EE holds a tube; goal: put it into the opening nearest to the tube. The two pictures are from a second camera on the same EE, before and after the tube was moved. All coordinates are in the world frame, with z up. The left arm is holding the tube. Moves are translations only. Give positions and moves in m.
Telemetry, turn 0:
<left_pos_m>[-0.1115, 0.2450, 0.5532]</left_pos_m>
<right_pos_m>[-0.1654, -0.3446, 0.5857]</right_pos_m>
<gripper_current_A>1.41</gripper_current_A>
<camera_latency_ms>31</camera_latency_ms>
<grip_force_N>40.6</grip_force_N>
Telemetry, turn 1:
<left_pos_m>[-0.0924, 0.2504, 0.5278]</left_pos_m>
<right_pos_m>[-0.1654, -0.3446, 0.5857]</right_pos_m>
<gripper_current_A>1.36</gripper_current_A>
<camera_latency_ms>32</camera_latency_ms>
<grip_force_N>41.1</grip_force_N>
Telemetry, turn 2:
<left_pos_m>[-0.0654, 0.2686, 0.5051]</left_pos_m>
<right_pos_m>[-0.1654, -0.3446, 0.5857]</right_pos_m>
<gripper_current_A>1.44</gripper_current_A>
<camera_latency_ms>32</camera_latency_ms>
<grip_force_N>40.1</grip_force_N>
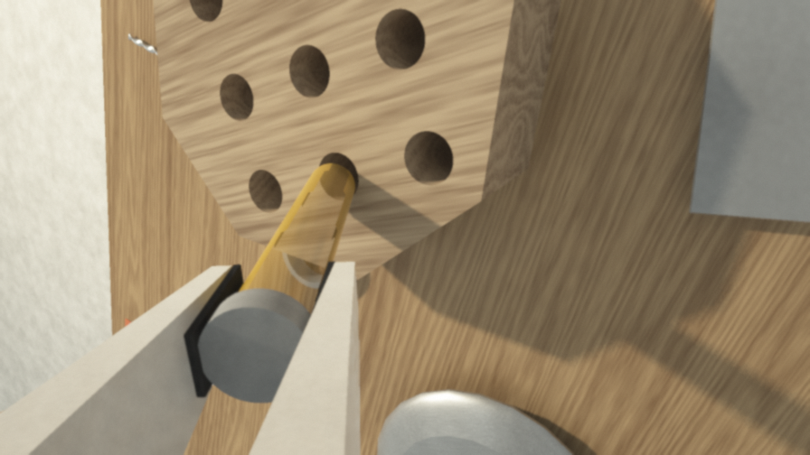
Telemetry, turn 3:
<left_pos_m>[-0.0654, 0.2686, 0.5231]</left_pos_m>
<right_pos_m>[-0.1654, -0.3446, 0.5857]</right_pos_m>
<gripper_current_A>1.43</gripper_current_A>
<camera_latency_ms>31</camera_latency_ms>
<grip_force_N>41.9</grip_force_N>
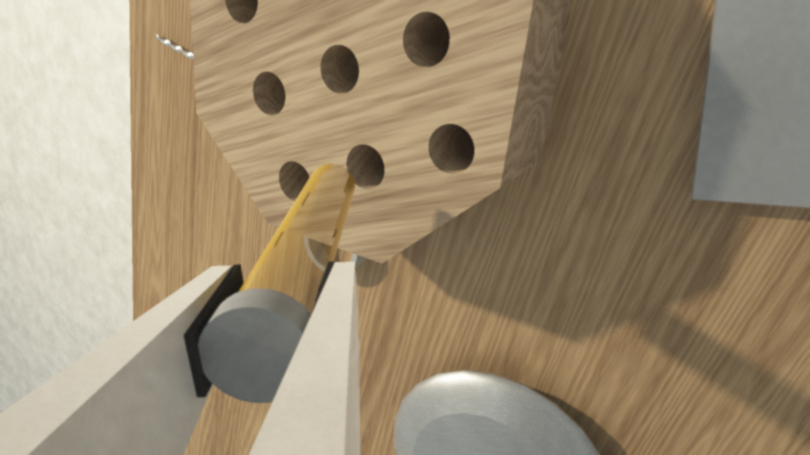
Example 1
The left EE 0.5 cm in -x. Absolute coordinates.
[-0.0704, 0.2686, 0.5231]

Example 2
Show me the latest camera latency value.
31 ms

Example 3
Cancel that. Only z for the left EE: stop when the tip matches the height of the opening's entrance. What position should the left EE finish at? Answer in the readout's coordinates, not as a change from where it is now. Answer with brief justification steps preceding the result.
Now at [-0.0654, 0.2686, 0.5231]
Move by [0.0000, 0.0000, -0.0217]
x: -0.0654 + 0.0000 = -0.0654
y: 0.2686 + 0.0000 = 0.2686
z: 0.5231 - 0.0217 = 0.5014
So: [-0.0654, 0.2686, 0.5014]
